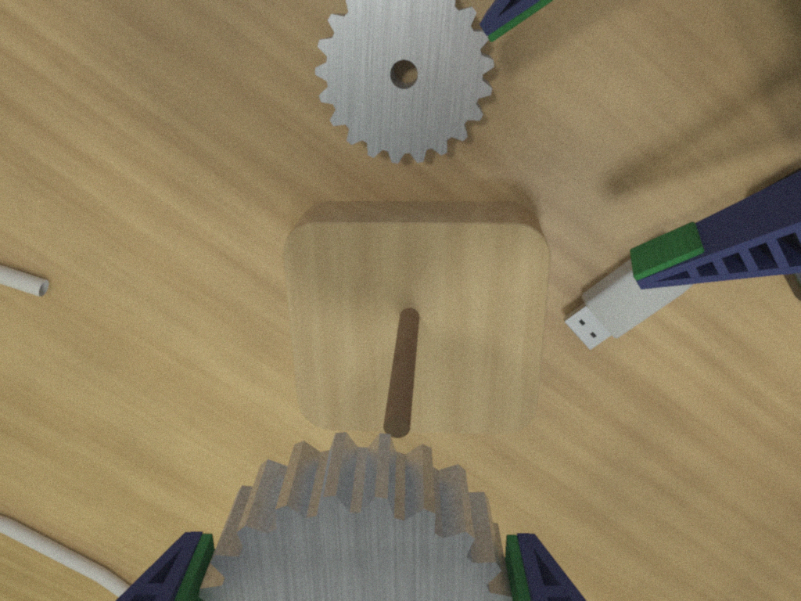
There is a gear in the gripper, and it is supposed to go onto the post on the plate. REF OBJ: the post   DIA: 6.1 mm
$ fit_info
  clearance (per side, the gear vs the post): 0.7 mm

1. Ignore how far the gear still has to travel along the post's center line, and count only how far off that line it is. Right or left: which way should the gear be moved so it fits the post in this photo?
right

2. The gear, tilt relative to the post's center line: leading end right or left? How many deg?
3° left

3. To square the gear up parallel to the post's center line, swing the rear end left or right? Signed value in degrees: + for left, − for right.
3

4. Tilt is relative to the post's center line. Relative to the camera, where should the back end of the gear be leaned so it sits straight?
Away from the camera

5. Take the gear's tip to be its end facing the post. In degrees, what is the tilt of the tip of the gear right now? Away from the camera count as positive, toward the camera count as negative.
+3°
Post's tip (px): [396, 428]
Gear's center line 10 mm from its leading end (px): [358, 593]
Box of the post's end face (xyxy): [384, 418, 408, 437]
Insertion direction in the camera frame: [0.07, -0.42, 0.90]
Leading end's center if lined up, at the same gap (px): [382, 549]
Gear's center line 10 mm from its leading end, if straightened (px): [355, 596]
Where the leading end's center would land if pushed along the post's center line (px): [381, 427]
